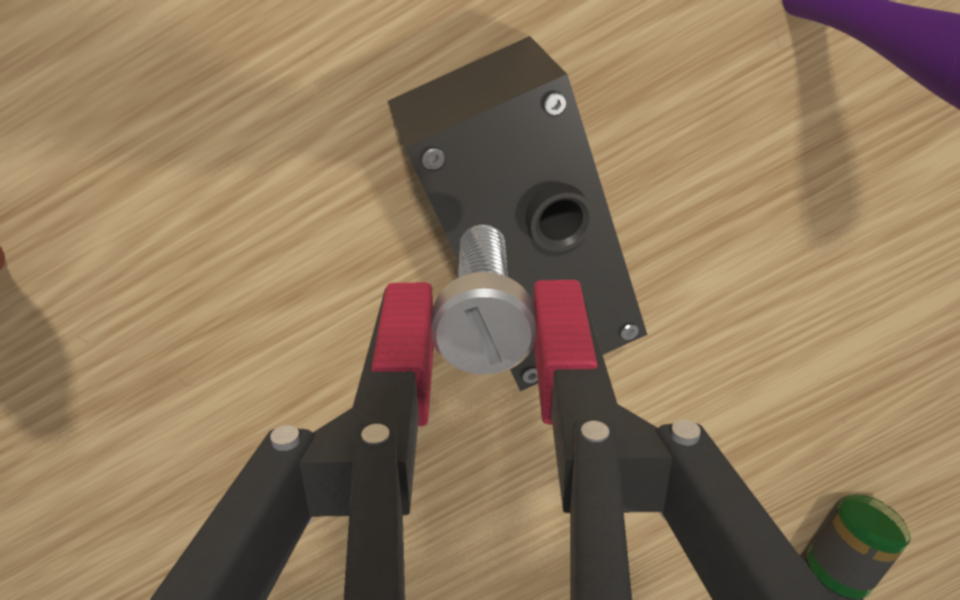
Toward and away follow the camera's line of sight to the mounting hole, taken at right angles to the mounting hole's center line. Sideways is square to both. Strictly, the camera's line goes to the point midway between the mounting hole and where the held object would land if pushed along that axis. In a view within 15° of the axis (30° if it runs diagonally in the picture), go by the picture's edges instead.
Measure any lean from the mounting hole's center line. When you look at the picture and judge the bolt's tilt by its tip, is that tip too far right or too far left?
The tip is too far right.
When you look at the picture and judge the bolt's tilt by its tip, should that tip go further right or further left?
The tip should go further left.
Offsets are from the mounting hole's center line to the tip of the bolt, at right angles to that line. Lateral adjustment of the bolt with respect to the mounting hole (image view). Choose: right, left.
Right
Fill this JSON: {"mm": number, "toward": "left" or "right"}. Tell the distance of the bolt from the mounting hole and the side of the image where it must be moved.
{"mm": 21.2, "toward": "right"}
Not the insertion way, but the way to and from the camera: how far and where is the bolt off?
11.4 mm too close to the camera
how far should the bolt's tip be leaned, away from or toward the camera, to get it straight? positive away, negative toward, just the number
-7°
